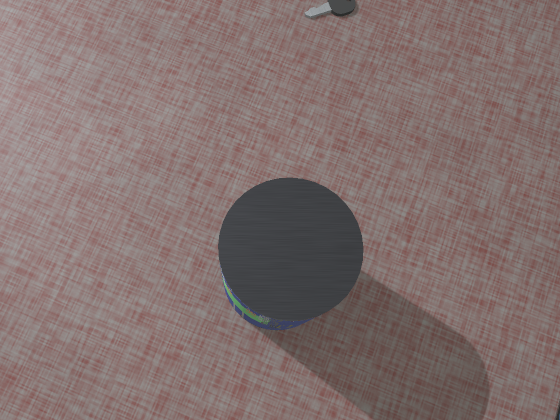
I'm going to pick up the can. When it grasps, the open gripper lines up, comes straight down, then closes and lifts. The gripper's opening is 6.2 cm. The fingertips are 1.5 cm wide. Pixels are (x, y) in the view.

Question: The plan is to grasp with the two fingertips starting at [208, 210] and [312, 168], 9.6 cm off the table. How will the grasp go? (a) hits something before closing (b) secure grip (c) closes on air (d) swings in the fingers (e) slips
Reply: e
